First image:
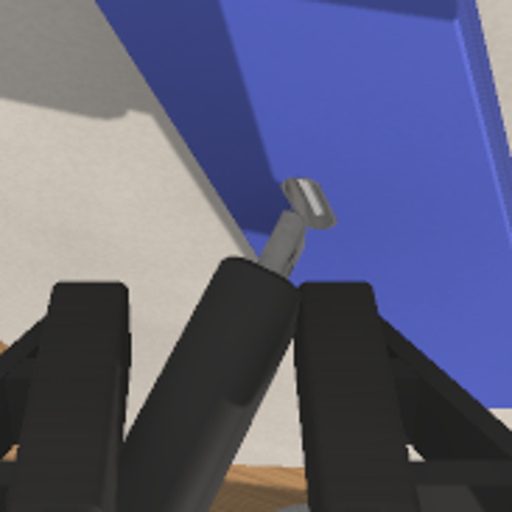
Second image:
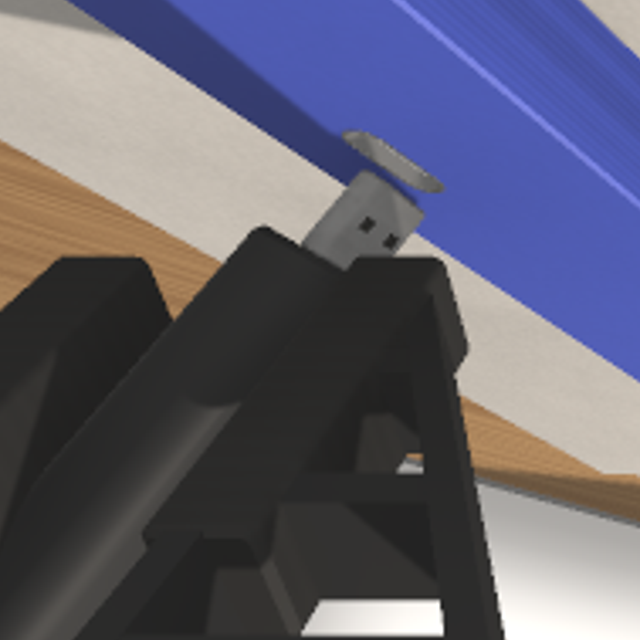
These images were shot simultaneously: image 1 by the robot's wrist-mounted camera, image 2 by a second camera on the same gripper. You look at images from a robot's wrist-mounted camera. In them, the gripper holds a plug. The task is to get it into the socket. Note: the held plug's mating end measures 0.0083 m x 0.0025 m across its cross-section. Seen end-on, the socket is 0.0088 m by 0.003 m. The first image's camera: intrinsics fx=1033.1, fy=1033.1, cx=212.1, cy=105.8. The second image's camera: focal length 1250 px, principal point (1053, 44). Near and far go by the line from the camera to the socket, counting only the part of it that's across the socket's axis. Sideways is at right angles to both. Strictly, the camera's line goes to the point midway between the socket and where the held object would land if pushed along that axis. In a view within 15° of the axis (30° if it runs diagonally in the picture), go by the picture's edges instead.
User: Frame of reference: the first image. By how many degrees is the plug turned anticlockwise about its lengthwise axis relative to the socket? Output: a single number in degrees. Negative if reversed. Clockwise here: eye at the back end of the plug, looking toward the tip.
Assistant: -19.7
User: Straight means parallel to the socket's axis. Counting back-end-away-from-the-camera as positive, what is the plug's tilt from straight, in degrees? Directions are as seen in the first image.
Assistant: 6.4 degrees
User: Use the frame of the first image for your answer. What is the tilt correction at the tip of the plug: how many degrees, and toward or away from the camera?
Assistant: 6.4° away from the camera
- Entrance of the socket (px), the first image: (309, 204)
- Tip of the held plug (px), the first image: (294, 228)
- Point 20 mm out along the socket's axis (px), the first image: (288, 411)
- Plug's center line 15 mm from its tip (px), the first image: (224, 366)
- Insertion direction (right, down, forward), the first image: [0.14, -0.81, 0.58]
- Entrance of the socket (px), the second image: (394, 162)
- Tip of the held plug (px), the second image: (396, 191)
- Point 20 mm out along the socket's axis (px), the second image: (264, 413)
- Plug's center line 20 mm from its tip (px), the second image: (209, 419)
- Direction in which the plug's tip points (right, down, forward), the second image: [0.46, -0.78, 0.42]
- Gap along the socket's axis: 0.8 mm
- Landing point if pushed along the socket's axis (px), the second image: (400, 182)
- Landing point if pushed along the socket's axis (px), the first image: (295, 221)
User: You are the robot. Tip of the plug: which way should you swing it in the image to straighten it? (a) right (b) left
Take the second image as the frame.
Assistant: b
